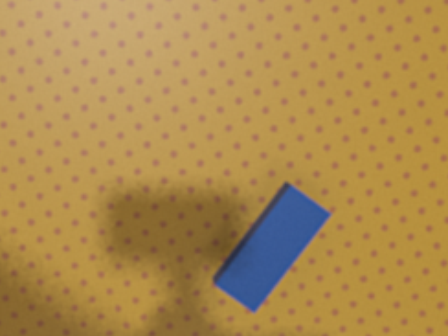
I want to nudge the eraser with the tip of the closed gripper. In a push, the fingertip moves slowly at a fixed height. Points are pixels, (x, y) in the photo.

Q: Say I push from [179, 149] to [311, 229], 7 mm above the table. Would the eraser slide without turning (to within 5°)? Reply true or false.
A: false
